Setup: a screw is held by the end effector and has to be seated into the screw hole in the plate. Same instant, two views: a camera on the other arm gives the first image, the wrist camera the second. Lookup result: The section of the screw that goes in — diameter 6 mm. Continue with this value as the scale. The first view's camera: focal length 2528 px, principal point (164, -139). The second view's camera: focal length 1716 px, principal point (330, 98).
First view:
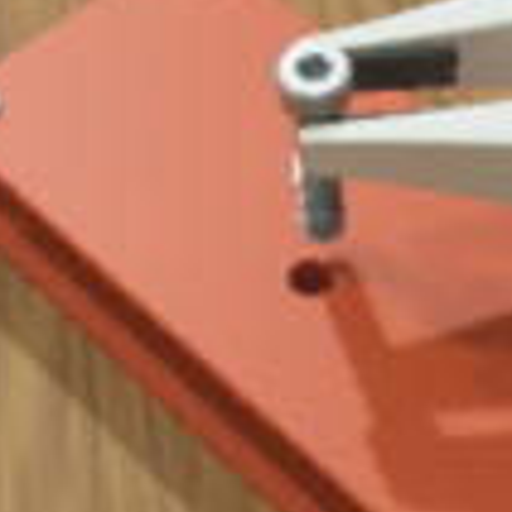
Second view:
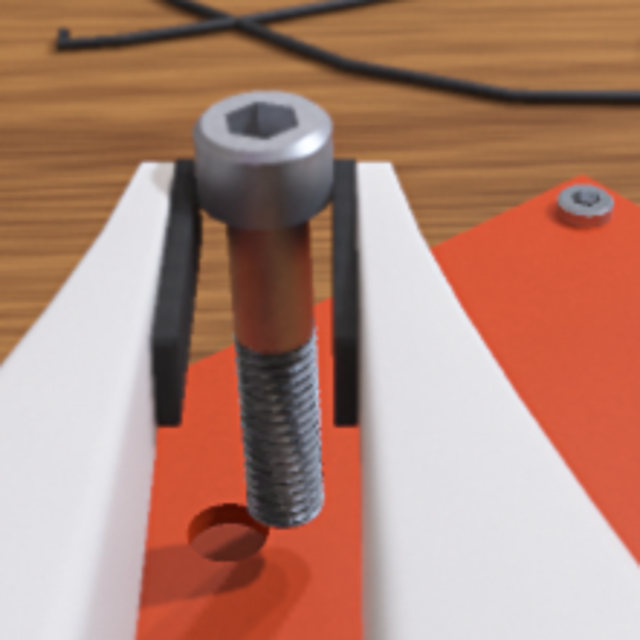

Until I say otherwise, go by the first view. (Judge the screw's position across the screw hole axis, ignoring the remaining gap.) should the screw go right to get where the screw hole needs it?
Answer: no
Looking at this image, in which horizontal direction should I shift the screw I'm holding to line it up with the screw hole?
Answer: To the left.
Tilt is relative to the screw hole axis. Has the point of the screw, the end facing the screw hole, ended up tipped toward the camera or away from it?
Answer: Away from it
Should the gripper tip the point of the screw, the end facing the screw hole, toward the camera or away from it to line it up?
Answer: Toward the camera
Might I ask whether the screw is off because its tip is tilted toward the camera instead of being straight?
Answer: No
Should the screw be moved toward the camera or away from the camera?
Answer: toward the camera
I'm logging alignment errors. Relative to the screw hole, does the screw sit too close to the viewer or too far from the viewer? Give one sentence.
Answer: It sits too far from the viewer.
